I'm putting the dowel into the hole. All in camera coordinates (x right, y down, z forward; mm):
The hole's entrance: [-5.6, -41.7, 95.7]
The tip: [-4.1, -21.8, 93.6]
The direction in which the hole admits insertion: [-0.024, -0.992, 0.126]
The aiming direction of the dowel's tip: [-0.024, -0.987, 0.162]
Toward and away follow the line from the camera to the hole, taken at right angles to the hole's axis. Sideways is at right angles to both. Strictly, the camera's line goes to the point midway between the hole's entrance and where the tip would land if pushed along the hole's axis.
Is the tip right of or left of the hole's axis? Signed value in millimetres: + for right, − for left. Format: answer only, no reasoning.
1.0
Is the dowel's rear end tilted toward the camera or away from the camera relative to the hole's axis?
Toward
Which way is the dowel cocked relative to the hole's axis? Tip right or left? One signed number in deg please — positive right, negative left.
0
